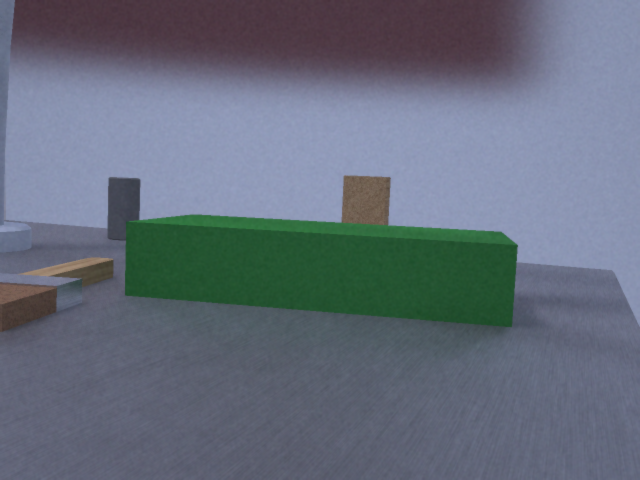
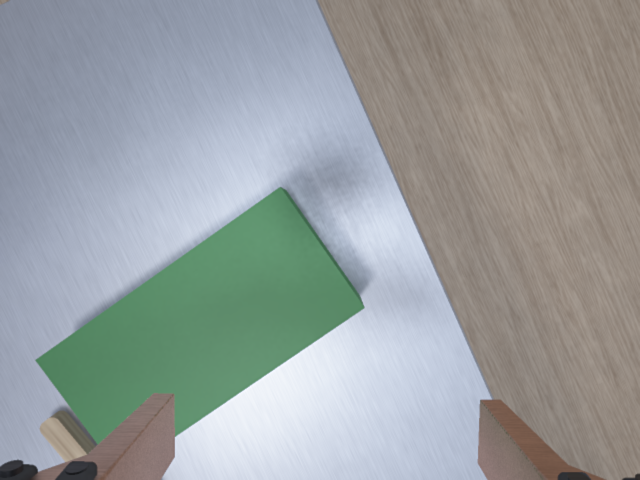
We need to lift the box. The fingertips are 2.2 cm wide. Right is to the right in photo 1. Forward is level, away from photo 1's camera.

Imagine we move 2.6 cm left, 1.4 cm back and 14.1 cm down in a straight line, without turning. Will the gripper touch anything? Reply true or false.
false
